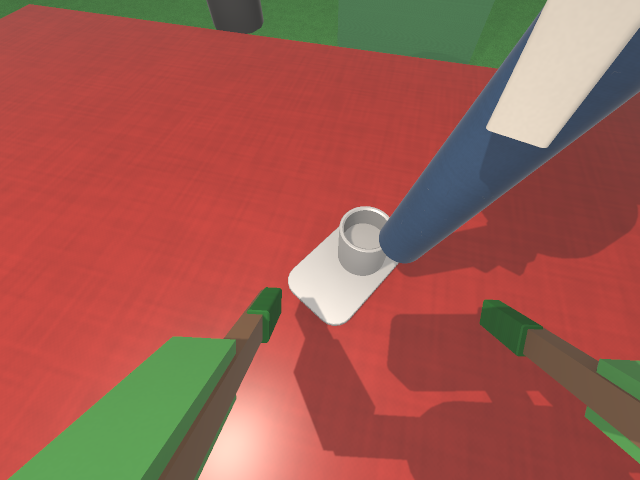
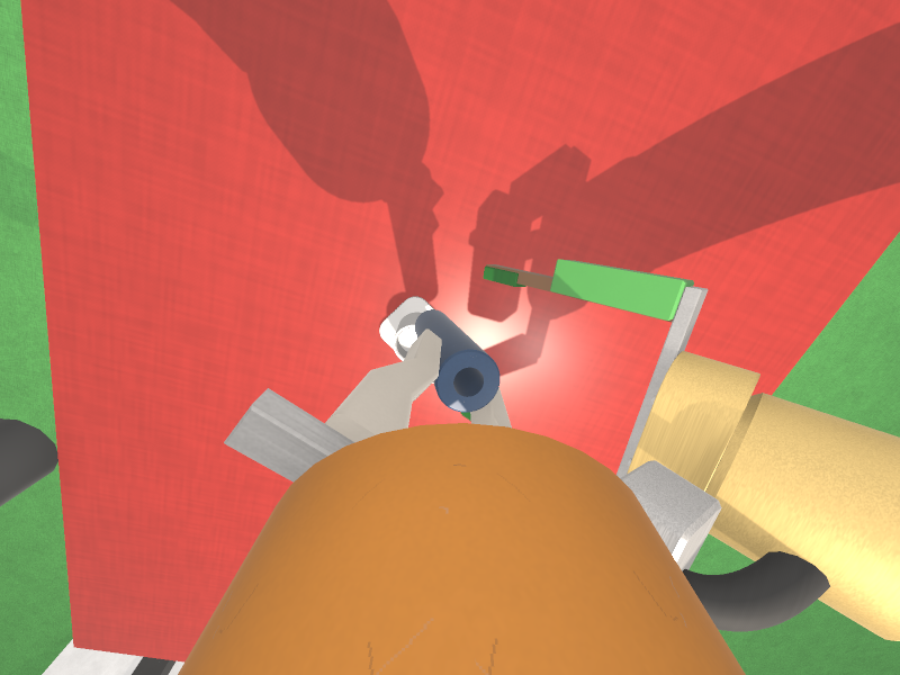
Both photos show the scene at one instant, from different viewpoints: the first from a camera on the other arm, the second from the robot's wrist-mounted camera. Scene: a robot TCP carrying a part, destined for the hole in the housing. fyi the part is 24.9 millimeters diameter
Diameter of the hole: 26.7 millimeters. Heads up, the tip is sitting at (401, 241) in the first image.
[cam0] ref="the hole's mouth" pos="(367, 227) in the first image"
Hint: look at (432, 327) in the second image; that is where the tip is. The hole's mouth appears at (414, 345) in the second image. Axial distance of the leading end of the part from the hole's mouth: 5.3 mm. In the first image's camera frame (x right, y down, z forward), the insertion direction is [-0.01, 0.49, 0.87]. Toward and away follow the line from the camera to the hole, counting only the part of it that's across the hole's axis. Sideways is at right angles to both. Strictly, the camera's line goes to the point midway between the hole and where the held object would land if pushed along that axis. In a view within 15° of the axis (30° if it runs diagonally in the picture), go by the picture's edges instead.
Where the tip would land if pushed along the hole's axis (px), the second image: (432, 324)
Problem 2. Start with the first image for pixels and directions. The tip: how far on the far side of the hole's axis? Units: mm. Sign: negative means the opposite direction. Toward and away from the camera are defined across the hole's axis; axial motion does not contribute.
-5.4
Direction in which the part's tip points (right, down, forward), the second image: [-0.18, -0.22, 0.96]
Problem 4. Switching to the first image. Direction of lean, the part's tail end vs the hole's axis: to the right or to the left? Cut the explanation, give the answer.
Right
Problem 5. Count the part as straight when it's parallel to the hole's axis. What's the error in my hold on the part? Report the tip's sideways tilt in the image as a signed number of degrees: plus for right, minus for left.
-10.2°
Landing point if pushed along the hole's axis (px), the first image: (399, 246)
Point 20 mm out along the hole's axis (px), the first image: (372, 205)
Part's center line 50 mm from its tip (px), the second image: (443, 344)
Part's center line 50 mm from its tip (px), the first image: (455, 186)
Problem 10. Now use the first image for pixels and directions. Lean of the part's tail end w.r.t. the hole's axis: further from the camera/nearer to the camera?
Nearer
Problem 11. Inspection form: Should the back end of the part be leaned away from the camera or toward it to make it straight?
The back end should be leaned 3.9° away from the camera.
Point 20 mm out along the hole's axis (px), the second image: (412, 356)
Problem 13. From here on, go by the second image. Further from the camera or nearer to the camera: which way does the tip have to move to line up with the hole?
Further
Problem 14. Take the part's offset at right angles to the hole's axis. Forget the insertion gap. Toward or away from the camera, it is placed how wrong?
Too much toward the camera
